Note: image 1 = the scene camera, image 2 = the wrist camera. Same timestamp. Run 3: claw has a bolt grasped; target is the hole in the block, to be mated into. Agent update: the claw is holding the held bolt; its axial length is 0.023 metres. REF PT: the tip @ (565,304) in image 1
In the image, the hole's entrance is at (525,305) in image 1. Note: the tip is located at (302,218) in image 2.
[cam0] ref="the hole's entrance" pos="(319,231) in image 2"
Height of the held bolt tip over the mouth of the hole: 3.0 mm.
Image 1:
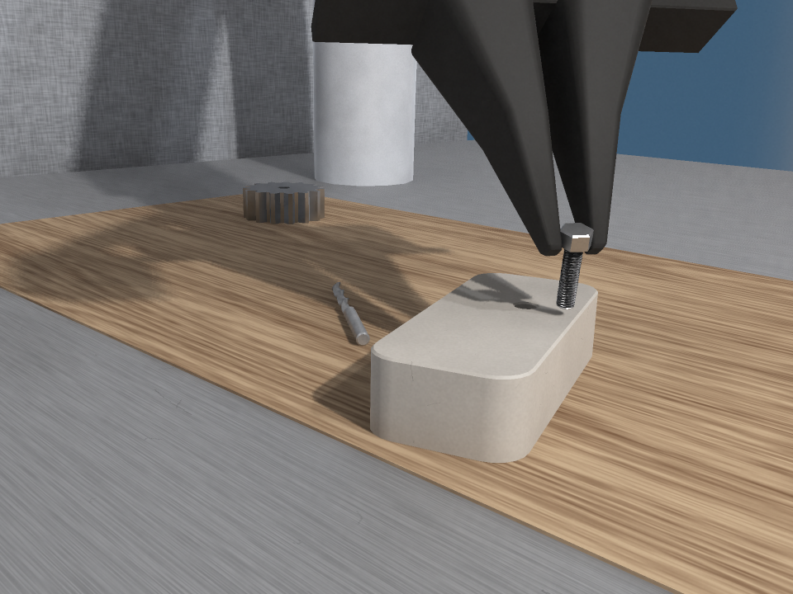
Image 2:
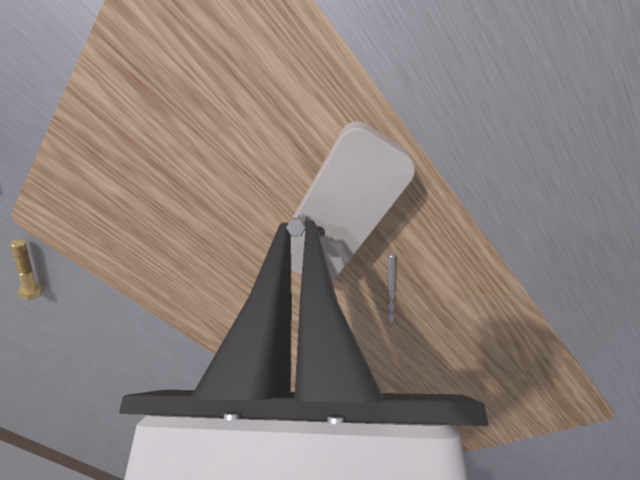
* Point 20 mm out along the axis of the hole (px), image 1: (530,235)
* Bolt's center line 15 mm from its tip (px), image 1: (572,255)
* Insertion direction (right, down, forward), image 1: [-0.02, 0.96, 0.27]
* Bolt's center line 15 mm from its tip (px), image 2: (298,224)
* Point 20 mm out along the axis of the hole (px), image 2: (315,252)
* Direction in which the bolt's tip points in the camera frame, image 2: [0.08, -0.27, 0.96]
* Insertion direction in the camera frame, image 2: [0.10, -0.52, 0.85]
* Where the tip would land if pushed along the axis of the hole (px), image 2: (303,215)
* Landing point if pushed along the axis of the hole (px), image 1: (564,315)
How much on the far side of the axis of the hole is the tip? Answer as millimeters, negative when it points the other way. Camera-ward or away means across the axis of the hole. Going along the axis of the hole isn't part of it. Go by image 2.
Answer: -7.1
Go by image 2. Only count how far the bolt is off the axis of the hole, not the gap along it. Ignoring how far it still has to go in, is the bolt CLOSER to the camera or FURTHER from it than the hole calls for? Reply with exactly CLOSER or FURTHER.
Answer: CLOSER
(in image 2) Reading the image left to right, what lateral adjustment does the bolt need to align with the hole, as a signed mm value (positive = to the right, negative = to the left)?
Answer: +10.4 mm
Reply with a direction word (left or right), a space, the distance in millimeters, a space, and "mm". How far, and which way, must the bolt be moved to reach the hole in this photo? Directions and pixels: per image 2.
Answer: right 10.4 mm
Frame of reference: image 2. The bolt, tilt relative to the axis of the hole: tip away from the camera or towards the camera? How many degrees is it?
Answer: 15° away
